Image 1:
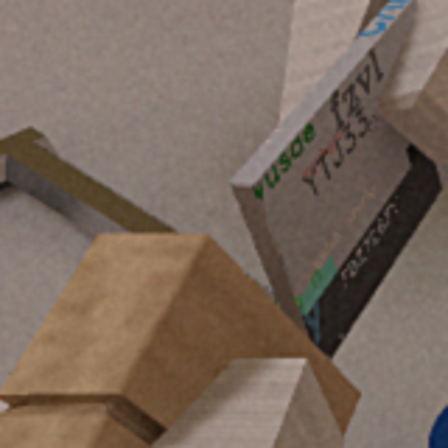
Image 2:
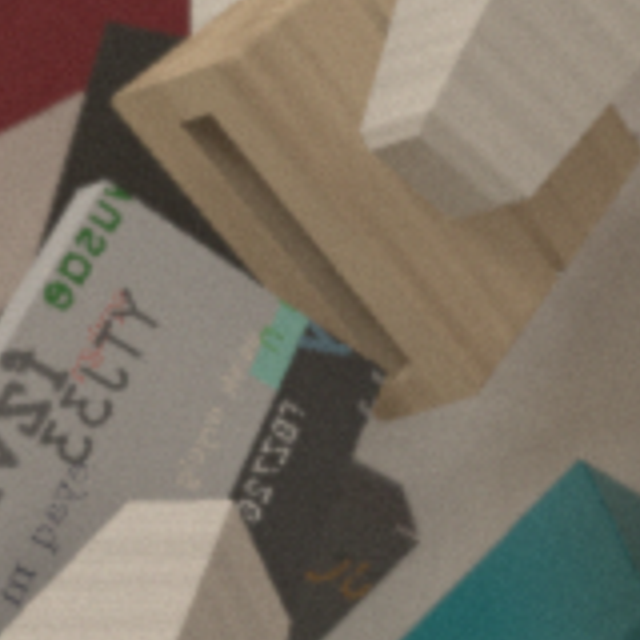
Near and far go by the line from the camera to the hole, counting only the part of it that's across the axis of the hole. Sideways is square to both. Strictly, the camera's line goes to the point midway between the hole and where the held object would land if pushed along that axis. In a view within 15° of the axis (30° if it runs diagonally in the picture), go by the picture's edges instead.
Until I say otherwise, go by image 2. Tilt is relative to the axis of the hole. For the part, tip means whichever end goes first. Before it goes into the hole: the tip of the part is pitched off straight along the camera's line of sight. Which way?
Toward the lens
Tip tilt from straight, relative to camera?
6° toward the camera.
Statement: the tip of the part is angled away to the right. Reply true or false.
false
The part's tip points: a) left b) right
a
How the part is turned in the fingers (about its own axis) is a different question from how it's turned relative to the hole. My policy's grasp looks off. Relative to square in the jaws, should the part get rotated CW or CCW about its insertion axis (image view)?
CW
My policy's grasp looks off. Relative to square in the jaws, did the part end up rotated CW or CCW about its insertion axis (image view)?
CCW
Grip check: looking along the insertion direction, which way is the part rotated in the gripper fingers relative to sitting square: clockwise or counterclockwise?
Counterclockwise
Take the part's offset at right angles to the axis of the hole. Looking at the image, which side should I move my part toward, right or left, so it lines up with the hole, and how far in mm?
Right, 1.5 mm
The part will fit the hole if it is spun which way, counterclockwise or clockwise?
clockwise
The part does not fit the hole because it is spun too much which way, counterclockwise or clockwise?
counterclockwise
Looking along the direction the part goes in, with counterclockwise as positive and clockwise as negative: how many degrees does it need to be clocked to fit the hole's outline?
-3°
